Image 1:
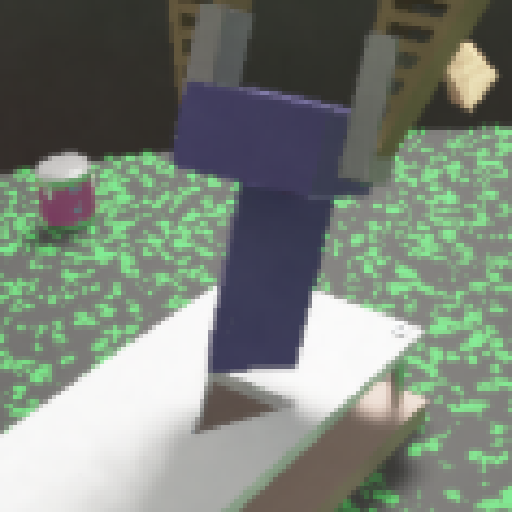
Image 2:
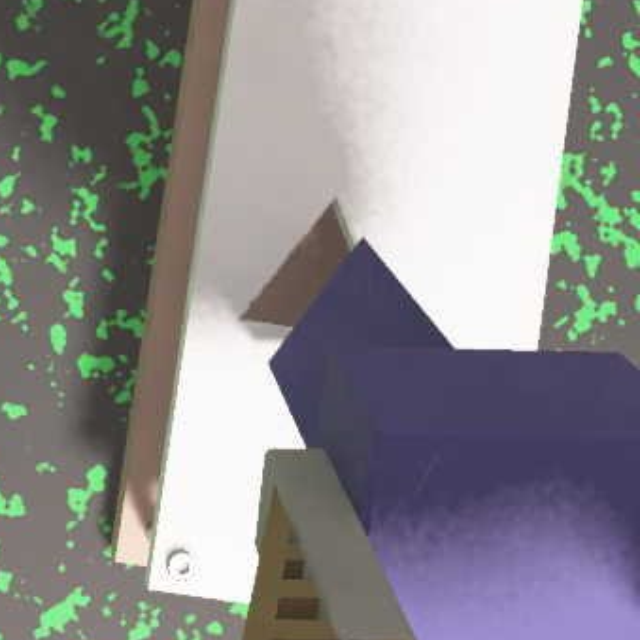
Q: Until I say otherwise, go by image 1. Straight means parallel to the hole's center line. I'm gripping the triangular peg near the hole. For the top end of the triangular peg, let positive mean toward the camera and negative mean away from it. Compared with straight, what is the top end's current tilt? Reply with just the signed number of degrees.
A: -17
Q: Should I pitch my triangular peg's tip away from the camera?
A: Yes.
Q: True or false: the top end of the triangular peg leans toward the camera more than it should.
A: False
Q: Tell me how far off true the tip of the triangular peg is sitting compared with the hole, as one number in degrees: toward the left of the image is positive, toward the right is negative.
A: 14°
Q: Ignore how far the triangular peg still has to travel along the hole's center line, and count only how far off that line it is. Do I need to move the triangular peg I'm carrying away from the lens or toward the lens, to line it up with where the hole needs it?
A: I need to move it toward the lens.
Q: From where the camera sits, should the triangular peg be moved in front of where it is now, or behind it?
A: in front
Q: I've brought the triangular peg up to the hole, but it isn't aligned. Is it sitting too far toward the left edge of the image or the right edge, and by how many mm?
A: The right edge, 1.6 mm
